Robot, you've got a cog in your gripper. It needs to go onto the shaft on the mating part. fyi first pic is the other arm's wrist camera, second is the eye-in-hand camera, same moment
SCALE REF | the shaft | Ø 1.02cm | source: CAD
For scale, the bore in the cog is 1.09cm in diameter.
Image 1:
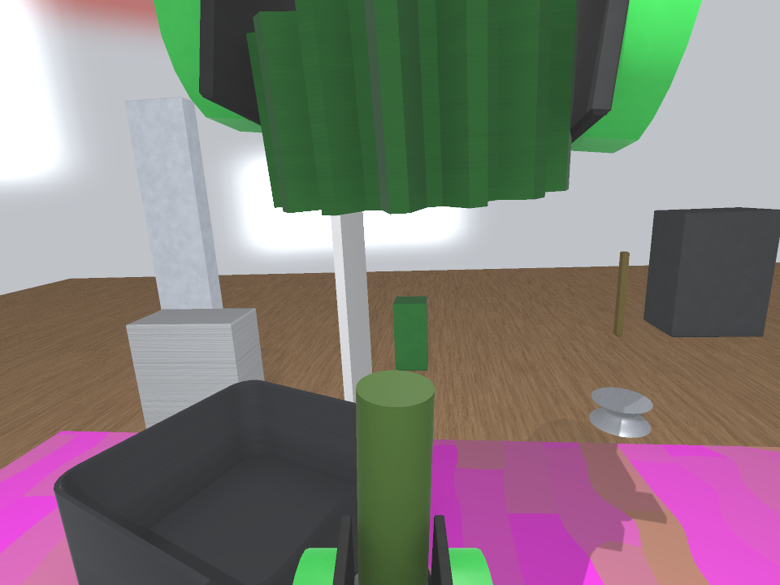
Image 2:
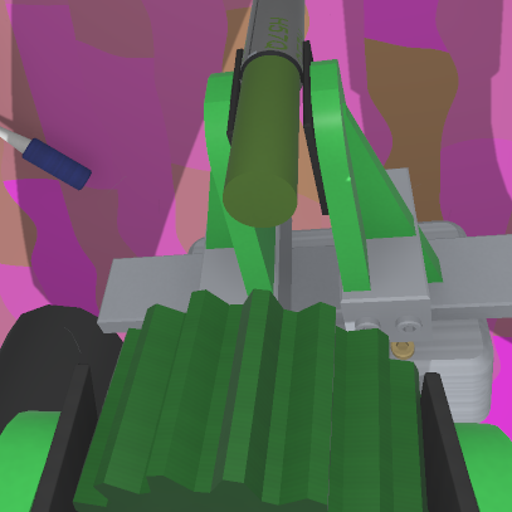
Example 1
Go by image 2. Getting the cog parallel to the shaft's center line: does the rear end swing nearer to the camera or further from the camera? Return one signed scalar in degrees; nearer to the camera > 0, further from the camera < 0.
6

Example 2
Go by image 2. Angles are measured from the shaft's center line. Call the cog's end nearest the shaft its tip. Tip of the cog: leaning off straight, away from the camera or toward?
Toward

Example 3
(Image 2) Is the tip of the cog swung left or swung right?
It's swung right.

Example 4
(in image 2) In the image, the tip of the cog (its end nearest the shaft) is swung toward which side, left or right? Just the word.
right

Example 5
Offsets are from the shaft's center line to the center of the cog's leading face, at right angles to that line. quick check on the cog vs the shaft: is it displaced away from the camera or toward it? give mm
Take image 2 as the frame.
away from the camera, 1.5 mm

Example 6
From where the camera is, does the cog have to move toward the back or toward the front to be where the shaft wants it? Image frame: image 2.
front

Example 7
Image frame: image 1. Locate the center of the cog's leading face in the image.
(417, 192)

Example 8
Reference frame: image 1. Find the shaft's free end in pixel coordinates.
(395, 386)

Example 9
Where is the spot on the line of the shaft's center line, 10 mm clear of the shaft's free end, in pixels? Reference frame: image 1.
(396, 312)

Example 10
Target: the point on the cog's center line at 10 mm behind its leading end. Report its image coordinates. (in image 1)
(412, 93)

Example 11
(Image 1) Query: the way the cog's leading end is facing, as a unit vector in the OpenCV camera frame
[0.07, 0.95, 0.31]

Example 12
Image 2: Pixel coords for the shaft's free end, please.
(259, 200)

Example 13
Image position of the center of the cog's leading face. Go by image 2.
(268, 379)

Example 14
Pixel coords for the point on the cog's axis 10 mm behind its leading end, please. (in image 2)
(254, 487)

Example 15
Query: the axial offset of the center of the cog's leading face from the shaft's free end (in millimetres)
24.5 mm

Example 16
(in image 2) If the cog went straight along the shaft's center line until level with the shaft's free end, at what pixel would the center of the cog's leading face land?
(278, 210)

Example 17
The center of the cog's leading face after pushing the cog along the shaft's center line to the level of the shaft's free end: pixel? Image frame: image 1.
(413, 394)
